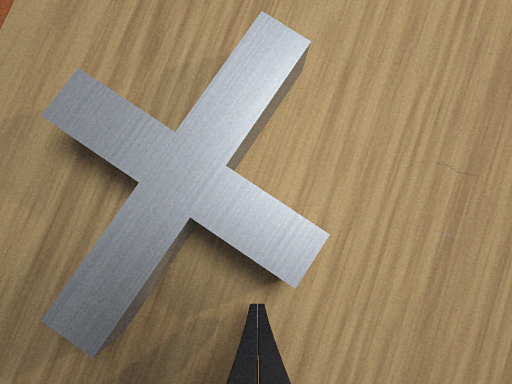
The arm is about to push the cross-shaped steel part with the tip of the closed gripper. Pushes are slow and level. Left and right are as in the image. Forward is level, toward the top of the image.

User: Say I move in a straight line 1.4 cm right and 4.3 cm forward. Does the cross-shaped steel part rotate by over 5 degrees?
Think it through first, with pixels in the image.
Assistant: The push goes from (257, 307) to (291, 199).
In the image, it goes mostly up.
The center of mass is at (189, 178).
The push's line passes right of the center of mass.
Pushing up, right of the center of mass, turns it counterclockwise.
Answer: Yes

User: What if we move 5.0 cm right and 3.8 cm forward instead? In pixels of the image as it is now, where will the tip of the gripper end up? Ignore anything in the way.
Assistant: (378, 210)

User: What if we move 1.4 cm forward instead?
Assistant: (257, 270)
